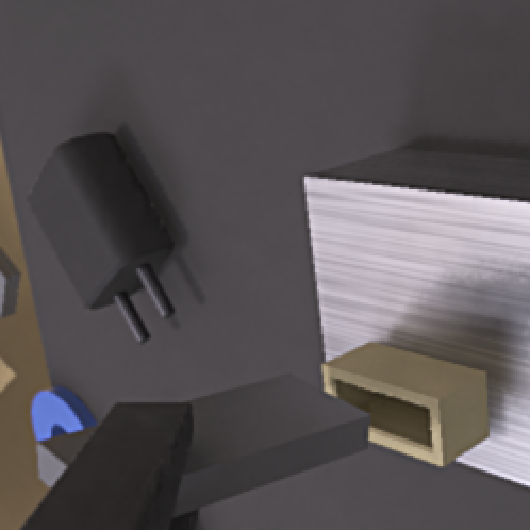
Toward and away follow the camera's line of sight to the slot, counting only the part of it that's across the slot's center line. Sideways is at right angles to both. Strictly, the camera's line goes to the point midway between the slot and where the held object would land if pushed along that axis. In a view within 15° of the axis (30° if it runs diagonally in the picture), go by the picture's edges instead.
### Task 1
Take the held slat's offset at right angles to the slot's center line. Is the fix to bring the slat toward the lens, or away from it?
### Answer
Toward the lens, 1.7 mm.
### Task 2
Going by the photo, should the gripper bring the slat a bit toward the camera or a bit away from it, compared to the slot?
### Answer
A bit toward the camera, 1.7 mm.
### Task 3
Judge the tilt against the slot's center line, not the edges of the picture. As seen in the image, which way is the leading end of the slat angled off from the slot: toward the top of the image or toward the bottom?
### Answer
bottom
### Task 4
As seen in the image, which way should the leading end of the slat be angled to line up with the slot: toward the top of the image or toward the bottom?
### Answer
top
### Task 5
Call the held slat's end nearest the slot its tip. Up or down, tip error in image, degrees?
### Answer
Down 8.2°
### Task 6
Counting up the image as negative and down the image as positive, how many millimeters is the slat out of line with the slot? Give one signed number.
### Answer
-5.1 mm
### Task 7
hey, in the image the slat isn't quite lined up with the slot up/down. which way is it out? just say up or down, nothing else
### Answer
up
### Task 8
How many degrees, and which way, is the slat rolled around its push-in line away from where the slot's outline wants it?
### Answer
5.6° clockwise.
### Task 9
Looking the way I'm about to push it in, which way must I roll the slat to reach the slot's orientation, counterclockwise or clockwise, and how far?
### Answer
Counterclockwise, 5.6°.
